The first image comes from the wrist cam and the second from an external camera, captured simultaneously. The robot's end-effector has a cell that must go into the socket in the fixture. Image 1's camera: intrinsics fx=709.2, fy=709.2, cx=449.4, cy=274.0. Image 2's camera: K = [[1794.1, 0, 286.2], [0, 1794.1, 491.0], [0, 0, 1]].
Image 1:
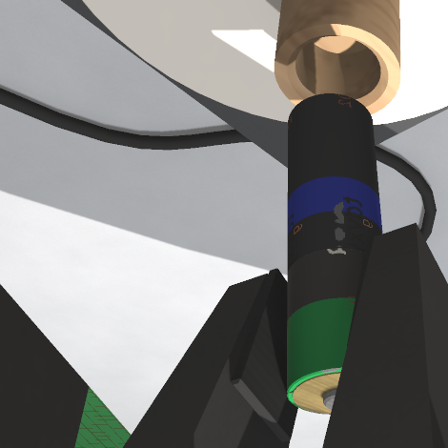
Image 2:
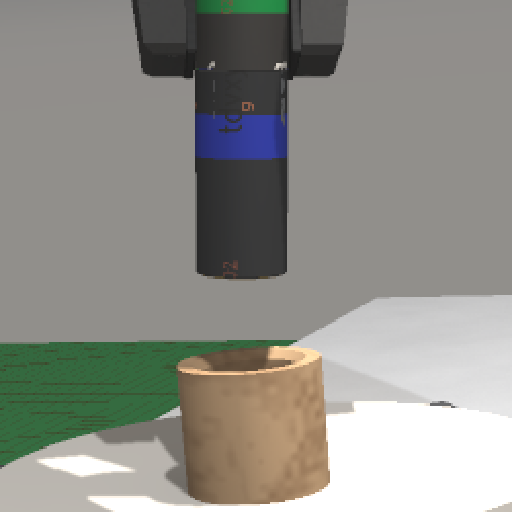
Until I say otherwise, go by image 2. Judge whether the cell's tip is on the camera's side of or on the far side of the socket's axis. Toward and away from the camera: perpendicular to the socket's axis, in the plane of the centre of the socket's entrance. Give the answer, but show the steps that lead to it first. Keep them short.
Image 2: tip at (241, 274), socket at (248, 360)
Image 1: tip at (330, 123), socket at (338, 75)
Let g be the gap along the axis, d the offset away from image 2's camera, and s the offset to the right in image 2
s ≈ 0.0 mm
In image 2 it looks 13.5 mm out along the axis: 0.98 g + 0.18 d = 13.5
In image 1 it looks 8.0 mm out along the axis: 0.68 g - 0.65 d - 0.33 s = 8.0
Solving: g = 13.5 mm, d = 1.8 mm
So: far side
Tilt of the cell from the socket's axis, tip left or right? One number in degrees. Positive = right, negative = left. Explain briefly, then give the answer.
Tip at (241, 274)
30 mm back along its center line: (241, 77)
If it were straight, that would be at (225, 78)
The difference has a component of 16.0 px right
At about 6.55 px/mm, that's 16.0 / 6.55 = 2.4 mm
Its rear end leans asin(2.4 / 30) = 5° that way, so its tip points left
So: -5
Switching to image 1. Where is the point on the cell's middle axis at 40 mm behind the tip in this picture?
(339, 328)
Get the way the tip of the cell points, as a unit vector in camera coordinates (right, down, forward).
[-0.12, -0.83, 0.55]
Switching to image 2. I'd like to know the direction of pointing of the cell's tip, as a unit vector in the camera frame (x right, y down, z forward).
[-0.01, 0.97, 0.24]
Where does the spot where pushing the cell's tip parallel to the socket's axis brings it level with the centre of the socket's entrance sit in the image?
(248, 358)
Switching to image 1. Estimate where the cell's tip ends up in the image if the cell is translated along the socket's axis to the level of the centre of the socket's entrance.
(333, 68)
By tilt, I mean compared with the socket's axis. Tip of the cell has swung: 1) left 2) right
1
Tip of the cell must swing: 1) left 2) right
2
